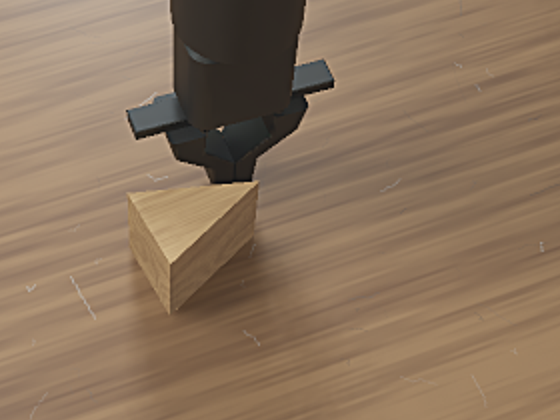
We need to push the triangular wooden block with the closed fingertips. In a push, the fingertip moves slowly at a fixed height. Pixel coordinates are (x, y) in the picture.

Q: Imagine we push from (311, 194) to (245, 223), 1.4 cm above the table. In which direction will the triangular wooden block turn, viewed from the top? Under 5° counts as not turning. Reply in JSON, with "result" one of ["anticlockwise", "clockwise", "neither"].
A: {"result": "neither"}
